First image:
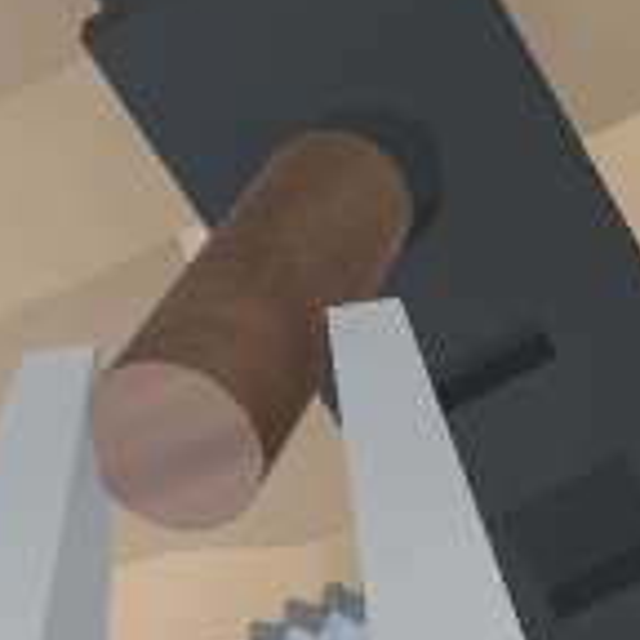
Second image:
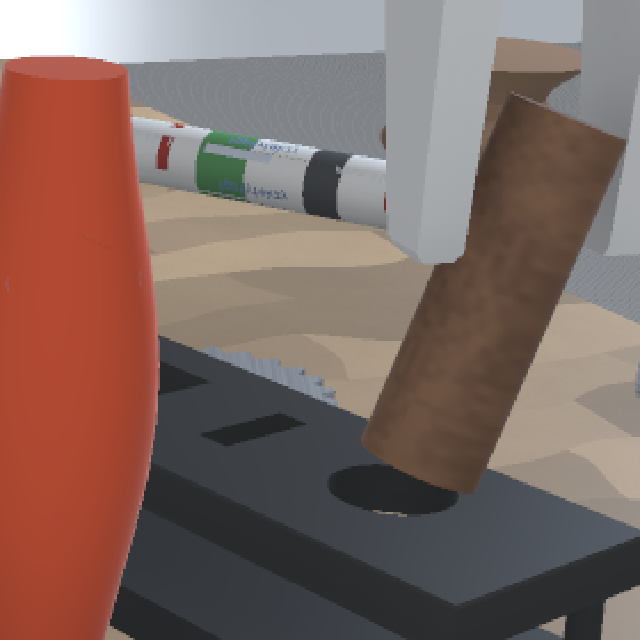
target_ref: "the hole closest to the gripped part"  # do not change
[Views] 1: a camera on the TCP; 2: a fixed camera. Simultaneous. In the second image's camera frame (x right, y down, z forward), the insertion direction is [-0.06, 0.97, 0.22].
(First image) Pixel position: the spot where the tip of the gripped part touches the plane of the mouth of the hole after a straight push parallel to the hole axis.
(333, 192)
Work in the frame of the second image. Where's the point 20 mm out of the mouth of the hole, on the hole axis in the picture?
(404, 351)
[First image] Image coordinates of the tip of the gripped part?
(334, 203)
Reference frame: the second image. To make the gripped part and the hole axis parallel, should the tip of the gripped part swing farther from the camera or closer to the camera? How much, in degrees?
farther, 9°
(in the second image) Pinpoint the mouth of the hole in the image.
(392, 489)
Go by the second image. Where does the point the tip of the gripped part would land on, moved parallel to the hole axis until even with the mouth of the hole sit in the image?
(416, 485)
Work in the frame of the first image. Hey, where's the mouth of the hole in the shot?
(366, 183)
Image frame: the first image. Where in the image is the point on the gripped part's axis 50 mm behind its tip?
(179, 434)
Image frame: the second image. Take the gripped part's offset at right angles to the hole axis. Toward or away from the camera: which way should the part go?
Toward the camera
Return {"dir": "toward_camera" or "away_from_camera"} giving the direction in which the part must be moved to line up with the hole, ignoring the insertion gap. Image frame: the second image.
{"dir": "toward_camera"}
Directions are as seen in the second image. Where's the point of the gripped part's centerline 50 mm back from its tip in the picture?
(561, 132)
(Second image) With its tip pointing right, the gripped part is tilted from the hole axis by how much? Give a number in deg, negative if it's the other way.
-18
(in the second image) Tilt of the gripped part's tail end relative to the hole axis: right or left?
right
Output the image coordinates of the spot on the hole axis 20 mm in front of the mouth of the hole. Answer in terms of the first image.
(382, 258)
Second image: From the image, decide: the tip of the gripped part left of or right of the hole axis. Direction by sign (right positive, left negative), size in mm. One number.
3.2
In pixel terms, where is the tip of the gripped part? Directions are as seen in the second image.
(418, 465)
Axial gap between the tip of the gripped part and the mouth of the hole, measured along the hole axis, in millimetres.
3.1 mm
